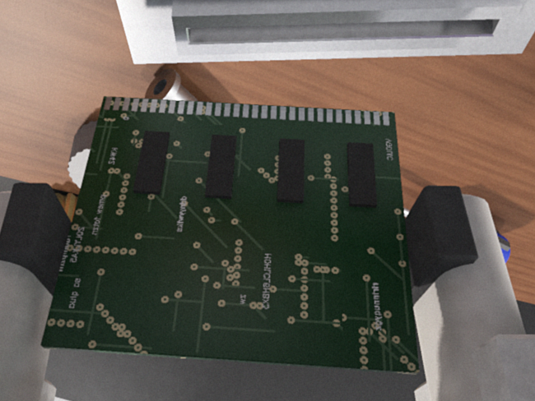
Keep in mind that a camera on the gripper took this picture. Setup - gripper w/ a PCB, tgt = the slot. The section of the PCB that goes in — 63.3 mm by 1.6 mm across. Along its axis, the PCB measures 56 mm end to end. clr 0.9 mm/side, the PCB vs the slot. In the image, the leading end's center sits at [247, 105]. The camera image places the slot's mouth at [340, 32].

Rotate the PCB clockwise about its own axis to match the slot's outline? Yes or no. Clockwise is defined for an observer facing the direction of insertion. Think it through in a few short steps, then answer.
Across its leading end, its midline runs from [109, 98] to [388, 113]
Matched to the slot, that would run from [111, 102] to [390, 109]
So it's rolled about 2° clockwise
=> no

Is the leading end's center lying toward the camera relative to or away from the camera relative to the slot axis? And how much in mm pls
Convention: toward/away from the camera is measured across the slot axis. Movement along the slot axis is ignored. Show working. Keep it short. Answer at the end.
Leading end at [247, 105], slot at [340, 32]
Gap along the axis ≈ 12.1 mm
Pushed straight in, it lands at [247, 67]
Its miss has a component of 22.5 px away from the camera
Scale that way ≈ 3.86 px/mm
Offset = 22.5 / 3.86 = 5.8 mm
=> away, 5.8 mm

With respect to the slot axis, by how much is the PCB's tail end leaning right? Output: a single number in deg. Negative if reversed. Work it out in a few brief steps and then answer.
Leading end at [247, 105]
50 mm back along its center line: [230, 324]
If it were straight, that would be at [249, 321]
The difference has a component of 20.2 px left
At about 5.76 px/mm, that's 20.2 / 5.76 = 3.5 mm
Its tail end leans asin(3.5 / 50) = 4° that way, so its leading end points right
=> -4

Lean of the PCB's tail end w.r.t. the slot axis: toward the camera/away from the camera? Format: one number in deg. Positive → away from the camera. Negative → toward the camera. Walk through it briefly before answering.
Leading end at [247, 105]
50 mm back along its center line: [230, 324]
If it were straight, that would be at [249, 321]
The difference has a component of 3.2 px away from the camera
At about 2.22 px/mm, that's 3.2 / 2.22 = 1.4 mm
Its tail end leans asin(1.4 / 50) = 2° that way, so its leading end points toward the camera
=> 2
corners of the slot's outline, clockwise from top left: [187, 29], [500, 20], [492, 35], [189, 43]
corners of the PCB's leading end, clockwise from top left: [108, 95], [389, 111], [387, 116], [110, 101]
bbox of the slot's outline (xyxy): [187, 20, 500, 43]
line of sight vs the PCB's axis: 46 degrees
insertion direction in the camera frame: [0.01, -0.89, 0.46]
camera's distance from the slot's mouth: 11.4 cm
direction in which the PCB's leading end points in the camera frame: [0.07, -0.90, 0.42]
